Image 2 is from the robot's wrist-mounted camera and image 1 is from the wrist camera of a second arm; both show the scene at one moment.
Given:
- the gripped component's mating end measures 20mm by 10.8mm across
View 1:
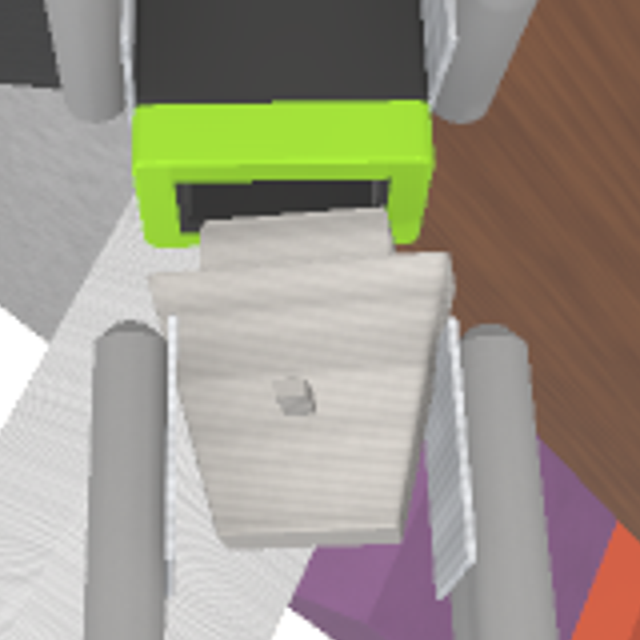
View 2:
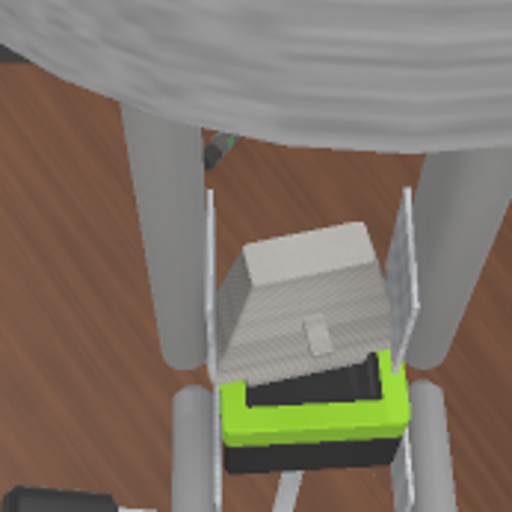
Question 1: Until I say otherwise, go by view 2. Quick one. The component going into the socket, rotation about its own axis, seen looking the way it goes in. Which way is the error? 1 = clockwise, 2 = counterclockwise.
2
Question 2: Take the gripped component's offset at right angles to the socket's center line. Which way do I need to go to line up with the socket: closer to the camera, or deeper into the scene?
Closer to the camera.
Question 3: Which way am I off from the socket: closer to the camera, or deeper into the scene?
Deeper into the scene.
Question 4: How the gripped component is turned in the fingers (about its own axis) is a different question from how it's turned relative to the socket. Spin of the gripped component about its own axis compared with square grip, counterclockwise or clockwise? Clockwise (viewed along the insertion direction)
counterclockwise
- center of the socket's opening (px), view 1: [281, 207]
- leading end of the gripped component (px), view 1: [300, 232]
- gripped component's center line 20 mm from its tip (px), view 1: [306, 411]
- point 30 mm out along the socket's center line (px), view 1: [289, 484]
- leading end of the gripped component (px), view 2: [298, 347]
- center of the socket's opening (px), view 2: [311, 366]
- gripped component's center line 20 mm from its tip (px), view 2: [304, 293]
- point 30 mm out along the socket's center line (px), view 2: [322, 285]
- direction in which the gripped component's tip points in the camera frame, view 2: [0.02, 0.41, 0.91]
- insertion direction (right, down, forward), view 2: [0.02, 0.41, 0.91]
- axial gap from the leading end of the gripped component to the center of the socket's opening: 1.8 mm
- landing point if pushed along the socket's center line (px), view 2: [298, 351]
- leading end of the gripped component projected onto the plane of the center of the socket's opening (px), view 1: [299, 218]
